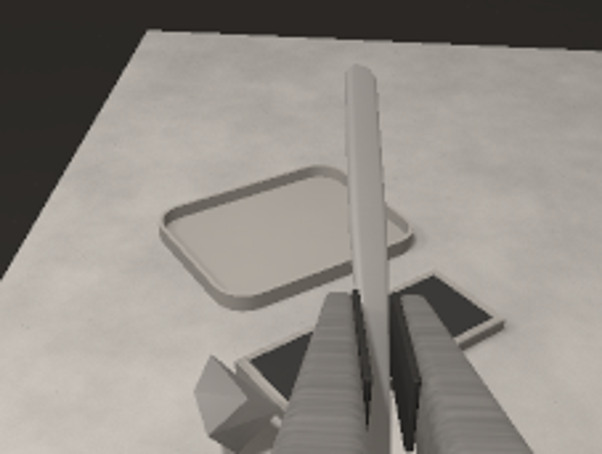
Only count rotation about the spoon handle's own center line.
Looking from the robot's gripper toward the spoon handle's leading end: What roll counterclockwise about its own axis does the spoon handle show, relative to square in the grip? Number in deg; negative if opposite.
-17

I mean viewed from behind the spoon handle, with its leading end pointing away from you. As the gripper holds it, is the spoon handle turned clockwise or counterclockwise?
Clockwise
